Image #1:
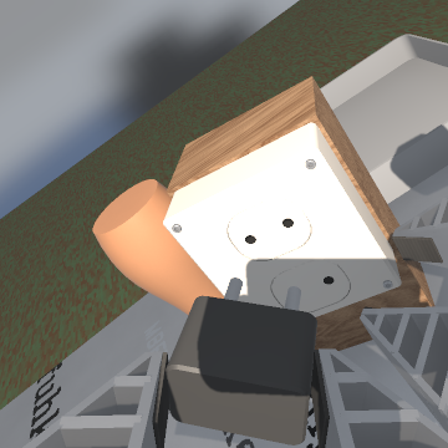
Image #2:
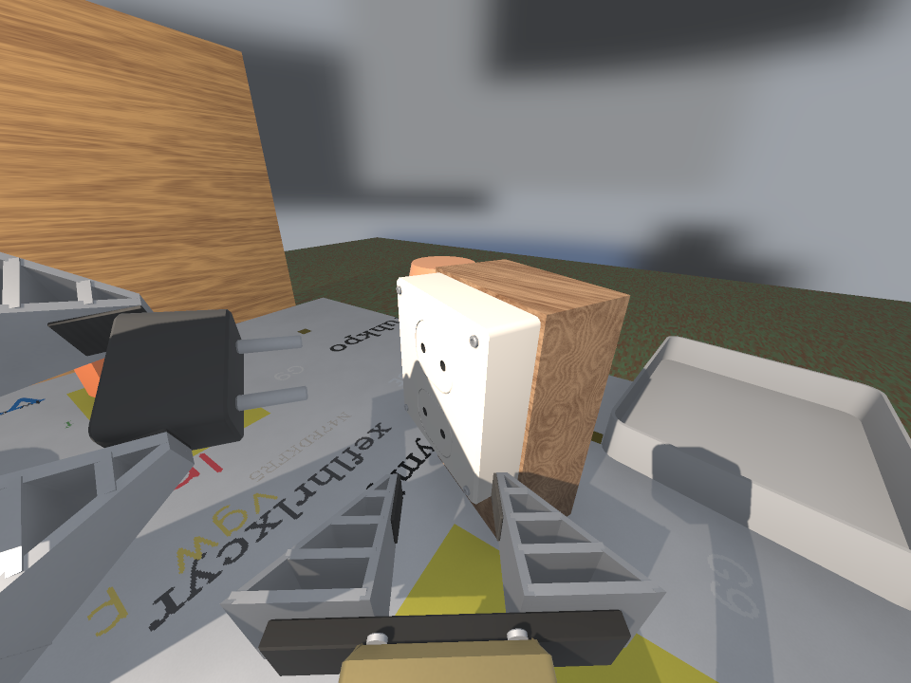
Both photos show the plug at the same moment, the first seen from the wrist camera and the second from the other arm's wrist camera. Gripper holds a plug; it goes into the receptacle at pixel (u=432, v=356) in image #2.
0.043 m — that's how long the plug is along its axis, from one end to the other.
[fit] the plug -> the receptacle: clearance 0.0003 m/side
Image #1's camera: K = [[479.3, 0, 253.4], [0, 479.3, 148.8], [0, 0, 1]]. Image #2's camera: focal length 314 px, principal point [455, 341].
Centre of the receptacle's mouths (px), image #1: [269, 231]
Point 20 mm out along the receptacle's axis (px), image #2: [389, 367]
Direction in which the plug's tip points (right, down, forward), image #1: [0.19, -0.45, 0.87]

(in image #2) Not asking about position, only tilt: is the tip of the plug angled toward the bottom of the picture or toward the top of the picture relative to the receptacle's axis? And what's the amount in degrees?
7° down

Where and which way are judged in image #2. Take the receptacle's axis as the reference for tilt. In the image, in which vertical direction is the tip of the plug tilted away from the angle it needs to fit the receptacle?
Down
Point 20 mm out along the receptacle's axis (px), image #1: [266, 263]

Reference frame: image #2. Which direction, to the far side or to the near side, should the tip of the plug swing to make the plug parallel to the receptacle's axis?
Far side

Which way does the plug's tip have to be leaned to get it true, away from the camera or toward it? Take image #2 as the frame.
Away

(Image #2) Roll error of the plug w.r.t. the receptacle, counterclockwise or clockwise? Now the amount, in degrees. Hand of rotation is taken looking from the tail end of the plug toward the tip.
33° clockwise

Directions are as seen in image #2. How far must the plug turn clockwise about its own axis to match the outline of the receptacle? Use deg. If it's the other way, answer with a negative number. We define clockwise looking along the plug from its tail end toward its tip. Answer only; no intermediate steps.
-33
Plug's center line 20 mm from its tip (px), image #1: [253, 334]
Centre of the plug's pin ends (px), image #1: [265, 286]
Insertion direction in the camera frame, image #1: [0.07, -0.48, 0.87]
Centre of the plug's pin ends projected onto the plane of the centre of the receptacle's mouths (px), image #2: [444, 334]
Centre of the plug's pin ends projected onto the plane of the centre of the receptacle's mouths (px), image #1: [271, 196]

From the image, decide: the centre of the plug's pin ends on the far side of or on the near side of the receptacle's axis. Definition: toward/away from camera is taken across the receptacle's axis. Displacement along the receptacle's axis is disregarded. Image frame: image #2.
Near side

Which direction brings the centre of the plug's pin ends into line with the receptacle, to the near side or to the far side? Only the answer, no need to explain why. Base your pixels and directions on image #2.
Far side
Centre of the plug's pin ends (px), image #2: [304, 365]
